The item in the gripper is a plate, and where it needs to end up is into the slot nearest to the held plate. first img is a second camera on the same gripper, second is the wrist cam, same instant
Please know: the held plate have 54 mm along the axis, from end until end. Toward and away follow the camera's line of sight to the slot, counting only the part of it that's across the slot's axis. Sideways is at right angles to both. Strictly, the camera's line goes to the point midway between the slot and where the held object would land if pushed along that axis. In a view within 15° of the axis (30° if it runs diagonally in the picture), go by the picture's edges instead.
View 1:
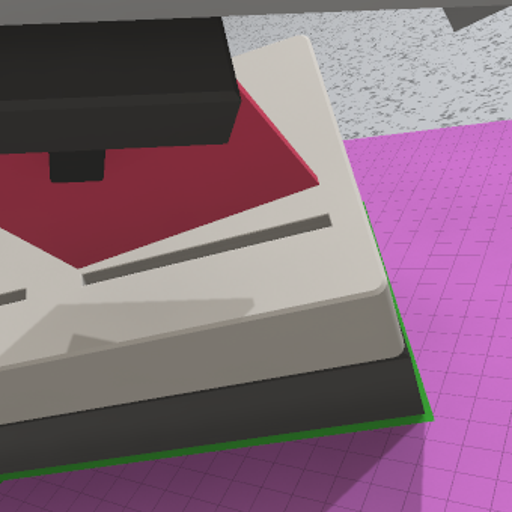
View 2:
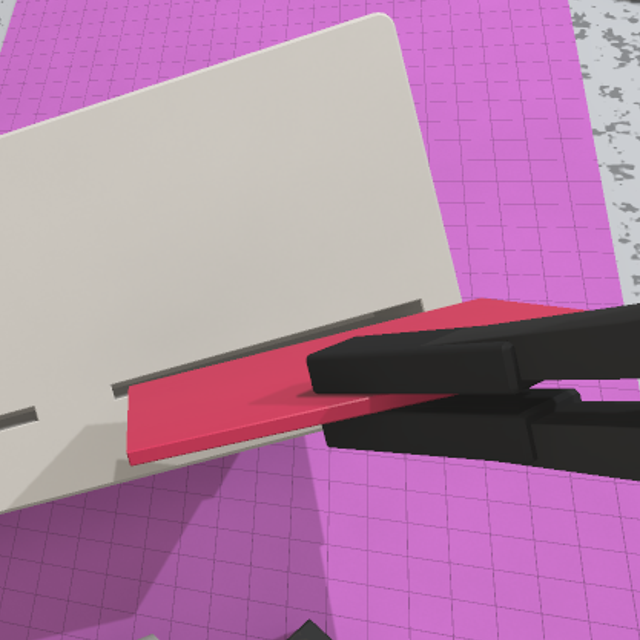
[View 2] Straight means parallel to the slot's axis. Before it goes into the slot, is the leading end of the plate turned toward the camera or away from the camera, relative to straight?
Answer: away
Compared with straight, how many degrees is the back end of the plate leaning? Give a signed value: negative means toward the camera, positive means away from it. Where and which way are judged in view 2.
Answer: -8°
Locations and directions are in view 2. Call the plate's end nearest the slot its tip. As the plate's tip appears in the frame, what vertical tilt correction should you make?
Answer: Tip tilted down
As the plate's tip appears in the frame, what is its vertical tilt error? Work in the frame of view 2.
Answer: Tip tilted up
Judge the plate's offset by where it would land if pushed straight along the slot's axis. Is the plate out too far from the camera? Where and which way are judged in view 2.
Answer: Yes
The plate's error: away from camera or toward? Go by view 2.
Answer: Away from the camera.
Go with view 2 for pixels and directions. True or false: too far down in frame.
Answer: False
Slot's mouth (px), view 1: (197, 251)
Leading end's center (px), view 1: (187, 227)
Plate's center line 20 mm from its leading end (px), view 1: (144, 194)
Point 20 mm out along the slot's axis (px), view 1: (171, 215)
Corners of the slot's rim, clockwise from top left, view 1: (81, 274), (328, 213), (331, 225), (82, 285)
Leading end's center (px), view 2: (294, 350)
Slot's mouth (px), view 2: (263, 351)
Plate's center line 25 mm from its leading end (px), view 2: (326, 368)
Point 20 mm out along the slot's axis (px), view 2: (299, 354)
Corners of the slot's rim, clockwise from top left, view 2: (111, 385), (420, 299), (424, 314), (115, 399)
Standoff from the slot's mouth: 13.0 mm
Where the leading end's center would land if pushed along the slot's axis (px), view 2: (271, 348)
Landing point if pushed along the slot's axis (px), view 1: (203, 250)
